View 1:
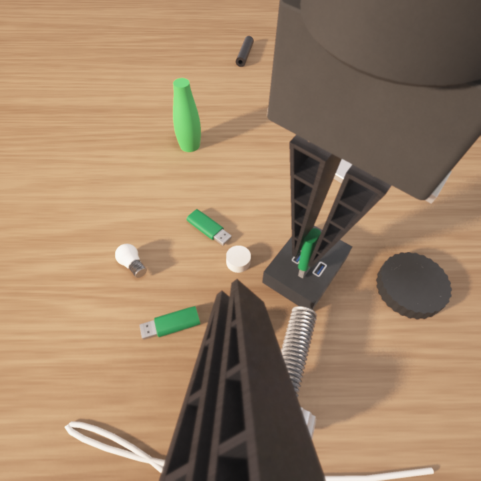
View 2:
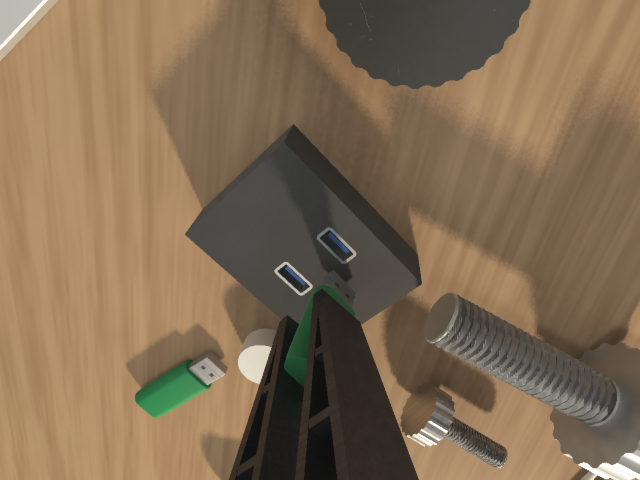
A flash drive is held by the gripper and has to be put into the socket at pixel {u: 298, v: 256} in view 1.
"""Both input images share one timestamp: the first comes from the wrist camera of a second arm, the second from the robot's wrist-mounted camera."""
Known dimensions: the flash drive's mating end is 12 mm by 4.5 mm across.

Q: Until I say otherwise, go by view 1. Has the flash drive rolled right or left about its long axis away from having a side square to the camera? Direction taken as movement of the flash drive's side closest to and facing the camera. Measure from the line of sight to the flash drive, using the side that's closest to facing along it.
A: left
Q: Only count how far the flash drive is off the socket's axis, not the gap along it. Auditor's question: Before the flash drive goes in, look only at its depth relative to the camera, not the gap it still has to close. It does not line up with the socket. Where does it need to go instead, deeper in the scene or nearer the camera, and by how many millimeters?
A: Deeper in the scene, 14.5 mm
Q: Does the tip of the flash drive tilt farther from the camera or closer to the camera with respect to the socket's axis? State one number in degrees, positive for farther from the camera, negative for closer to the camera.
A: -6
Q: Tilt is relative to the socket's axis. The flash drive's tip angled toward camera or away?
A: toward
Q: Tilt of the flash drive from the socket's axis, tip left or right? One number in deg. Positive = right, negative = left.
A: 3
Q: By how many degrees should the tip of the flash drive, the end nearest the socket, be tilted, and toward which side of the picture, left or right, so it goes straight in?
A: 3° to the left
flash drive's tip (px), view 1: (304, 272)
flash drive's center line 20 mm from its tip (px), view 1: (307, 257)
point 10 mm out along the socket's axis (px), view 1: (300, 250)
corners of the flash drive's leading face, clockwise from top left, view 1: (305, 266), (310, 269), (302, 278), (298, 275)
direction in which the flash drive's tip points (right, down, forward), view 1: [0.00, 0.65, 0.76]
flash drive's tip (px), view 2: (340, 284)
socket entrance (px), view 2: (293, 278)
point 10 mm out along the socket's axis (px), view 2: (289, 295)
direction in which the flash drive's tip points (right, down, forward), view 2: [0.21, -0.46, 0.86]
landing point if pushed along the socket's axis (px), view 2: (340, 281)
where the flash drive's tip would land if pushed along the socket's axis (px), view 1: (303, 273)
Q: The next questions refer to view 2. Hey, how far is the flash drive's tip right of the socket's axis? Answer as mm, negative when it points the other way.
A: 16.4
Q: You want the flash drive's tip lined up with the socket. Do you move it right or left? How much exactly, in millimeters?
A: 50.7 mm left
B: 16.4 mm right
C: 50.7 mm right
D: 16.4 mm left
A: D
